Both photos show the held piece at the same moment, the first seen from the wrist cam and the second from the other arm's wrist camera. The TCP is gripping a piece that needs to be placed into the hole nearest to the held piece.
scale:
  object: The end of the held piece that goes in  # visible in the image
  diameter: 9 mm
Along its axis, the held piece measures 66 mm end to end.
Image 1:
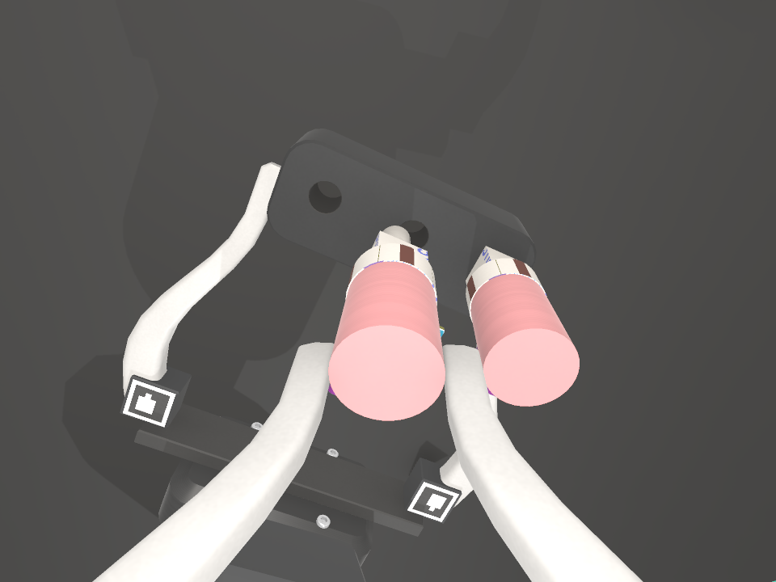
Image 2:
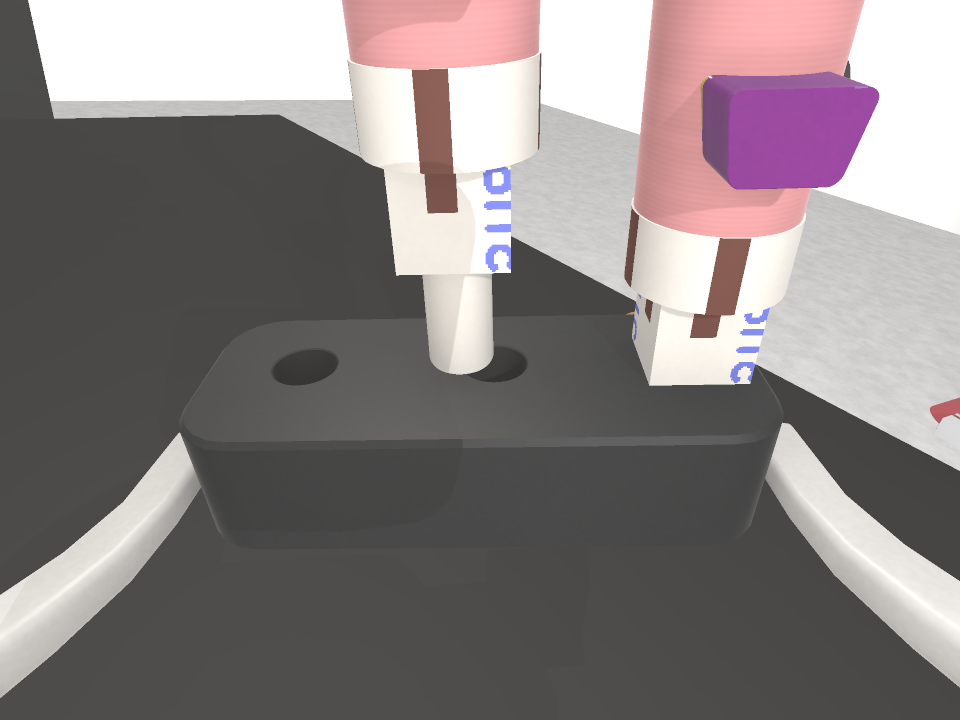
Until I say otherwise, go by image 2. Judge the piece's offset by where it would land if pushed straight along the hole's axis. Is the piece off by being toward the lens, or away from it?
Toward the lens, 2 mm.
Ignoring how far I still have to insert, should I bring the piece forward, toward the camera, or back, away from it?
I should bring it back.
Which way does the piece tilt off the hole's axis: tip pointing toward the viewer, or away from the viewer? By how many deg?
0°
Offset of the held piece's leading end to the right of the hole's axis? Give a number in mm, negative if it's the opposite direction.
-5
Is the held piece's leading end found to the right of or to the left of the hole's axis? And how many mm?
5 mm left
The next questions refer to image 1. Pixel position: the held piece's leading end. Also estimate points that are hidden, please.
[395, 239]
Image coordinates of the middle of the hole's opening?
[412, 236]
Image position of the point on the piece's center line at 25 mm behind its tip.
[392, 275]
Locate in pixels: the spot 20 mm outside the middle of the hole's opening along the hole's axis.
[413, 263]
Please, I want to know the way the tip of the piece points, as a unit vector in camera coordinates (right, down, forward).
[0.04, -0.45, 0.89]
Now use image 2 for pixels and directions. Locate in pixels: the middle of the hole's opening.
[494, 362]
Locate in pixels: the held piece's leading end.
[461, 357]
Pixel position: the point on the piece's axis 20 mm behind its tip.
[454, 221]
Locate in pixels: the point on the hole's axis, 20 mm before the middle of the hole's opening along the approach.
[491, 233]
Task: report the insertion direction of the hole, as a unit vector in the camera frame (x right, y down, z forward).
[0.03, 0.83, 0.55]
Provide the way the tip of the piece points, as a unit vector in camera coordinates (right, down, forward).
[0.03, 0.83, 0.55]
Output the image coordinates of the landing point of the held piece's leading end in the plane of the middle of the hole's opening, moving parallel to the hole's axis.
[462, 372]
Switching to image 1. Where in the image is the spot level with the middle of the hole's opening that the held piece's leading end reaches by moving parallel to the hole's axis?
[395, 236]
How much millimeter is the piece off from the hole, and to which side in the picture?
5 mm to the left
